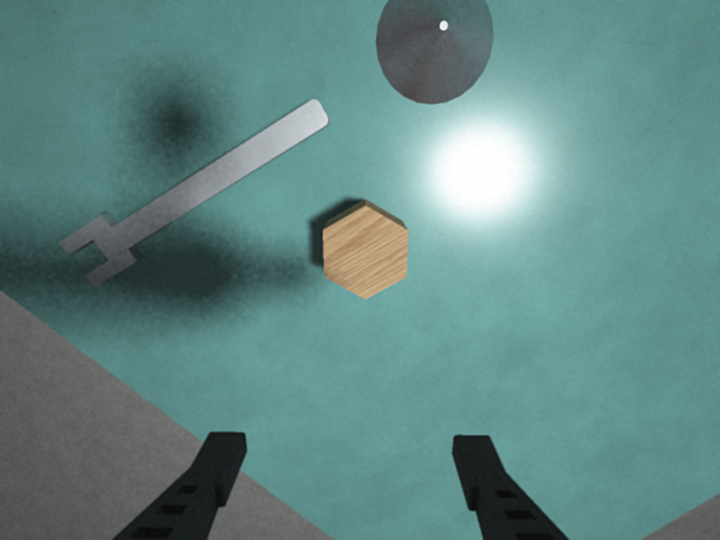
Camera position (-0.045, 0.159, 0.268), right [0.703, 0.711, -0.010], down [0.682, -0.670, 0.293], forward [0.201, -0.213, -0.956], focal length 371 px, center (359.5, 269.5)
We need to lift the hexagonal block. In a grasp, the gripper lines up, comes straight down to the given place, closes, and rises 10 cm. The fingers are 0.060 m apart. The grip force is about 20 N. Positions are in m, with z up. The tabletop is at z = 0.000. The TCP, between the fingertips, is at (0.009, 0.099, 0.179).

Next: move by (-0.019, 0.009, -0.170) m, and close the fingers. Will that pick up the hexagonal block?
No
